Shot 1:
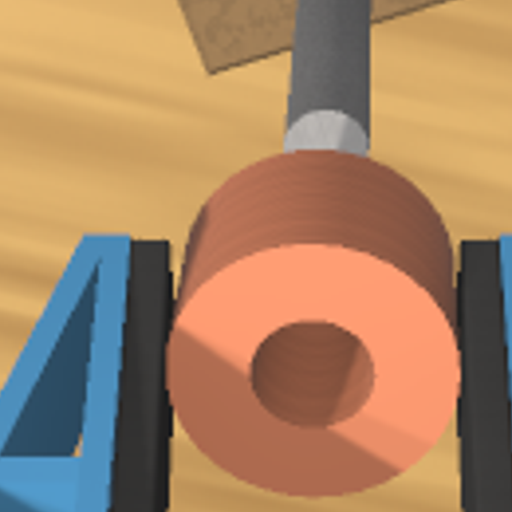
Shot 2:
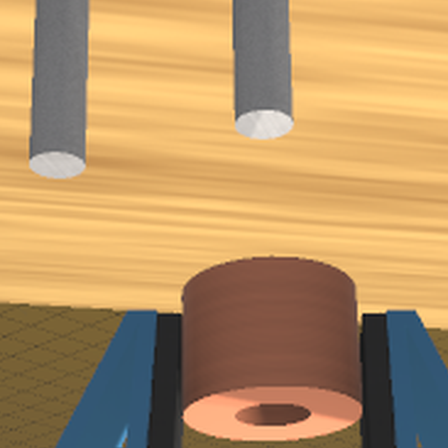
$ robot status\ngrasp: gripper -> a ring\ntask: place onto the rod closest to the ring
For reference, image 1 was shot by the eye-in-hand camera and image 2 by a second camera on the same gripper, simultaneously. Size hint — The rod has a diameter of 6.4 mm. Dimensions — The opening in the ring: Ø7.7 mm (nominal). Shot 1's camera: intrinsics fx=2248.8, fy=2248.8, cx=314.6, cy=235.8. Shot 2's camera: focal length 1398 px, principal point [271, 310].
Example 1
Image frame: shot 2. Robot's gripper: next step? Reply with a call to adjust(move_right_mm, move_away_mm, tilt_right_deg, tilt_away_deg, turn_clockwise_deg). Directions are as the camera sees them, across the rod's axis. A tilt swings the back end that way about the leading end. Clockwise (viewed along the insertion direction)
adjust(0.0, -0.3, 0, 0, 0)
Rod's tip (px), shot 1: [326, 149]
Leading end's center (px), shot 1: [319, 269]
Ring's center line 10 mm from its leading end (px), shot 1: [314, 345]
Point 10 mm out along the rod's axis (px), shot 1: [323, 210]
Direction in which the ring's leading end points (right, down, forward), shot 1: [0.03, -0.46, 0.89]
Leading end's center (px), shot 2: [269, 290]
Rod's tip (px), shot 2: [264, 124]
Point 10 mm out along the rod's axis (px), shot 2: [266, 207]
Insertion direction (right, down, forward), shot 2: [-0.03, -0.93, 0.37]
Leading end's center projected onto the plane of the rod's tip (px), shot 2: [264, 126]
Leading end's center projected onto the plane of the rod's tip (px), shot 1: [326, 145]
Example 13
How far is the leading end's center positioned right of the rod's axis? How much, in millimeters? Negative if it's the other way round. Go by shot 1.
0.0
